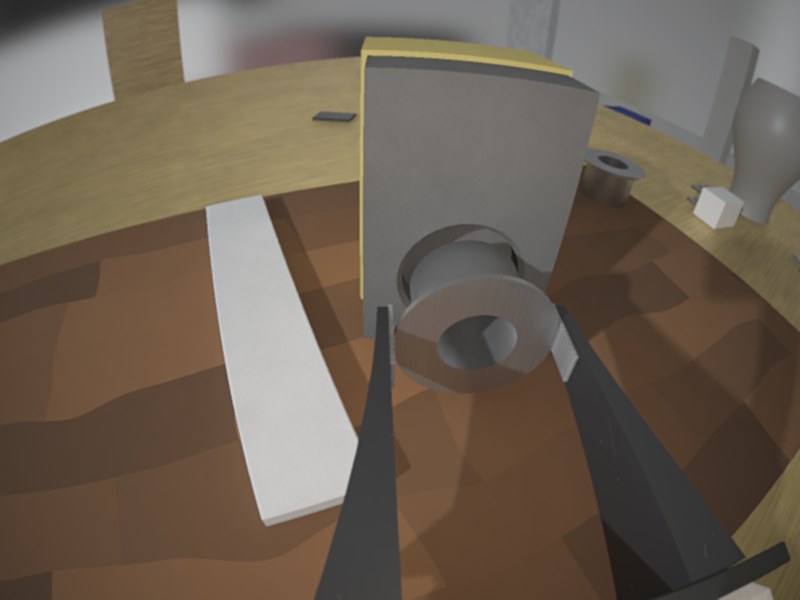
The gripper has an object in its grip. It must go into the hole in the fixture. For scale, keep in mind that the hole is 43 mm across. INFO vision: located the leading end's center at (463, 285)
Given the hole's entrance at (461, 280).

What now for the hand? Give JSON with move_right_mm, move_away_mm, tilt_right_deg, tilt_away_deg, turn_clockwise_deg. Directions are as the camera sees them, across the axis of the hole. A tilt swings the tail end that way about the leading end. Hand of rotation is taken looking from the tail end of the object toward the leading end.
{"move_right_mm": -0.3, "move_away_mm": -1.2, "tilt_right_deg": 1, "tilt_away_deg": -1, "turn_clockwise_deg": 0}
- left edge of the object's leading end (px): (412, 297)
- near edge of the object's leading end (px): (453, 242)
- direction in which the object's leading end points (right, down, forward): [-0.04, -0.67, 0.74]
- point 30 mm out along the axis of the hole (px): (476, 340)
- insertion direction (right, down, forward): [-0.04, -0.65, 0.76]
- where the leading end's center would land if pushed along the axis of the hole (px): (463, 282)
